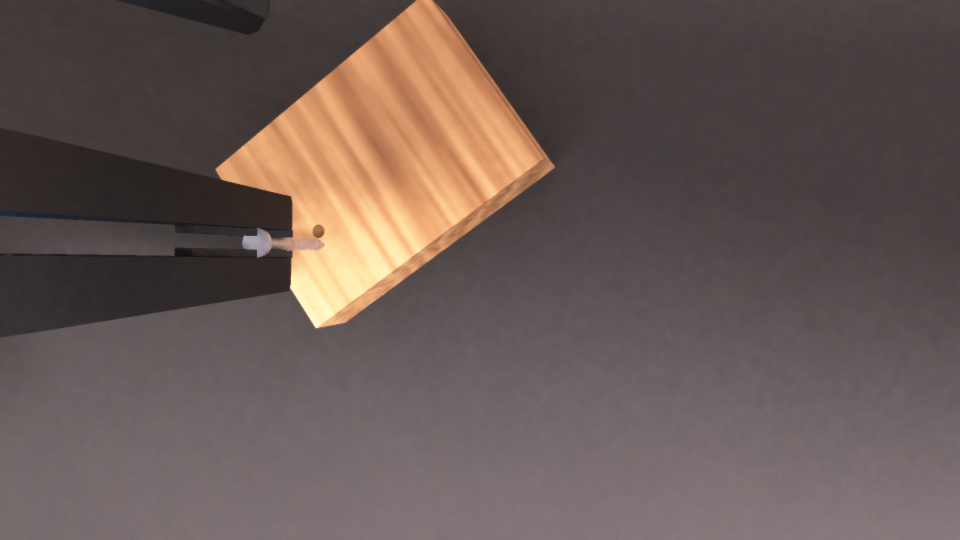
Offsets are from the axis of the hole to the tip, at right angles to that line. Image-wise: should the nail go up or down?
Up
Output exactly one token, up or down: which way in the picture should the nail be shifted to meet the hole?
up
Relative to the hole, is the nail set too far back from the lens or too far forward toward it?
Too far forward toward the lens, 2.2 mm.
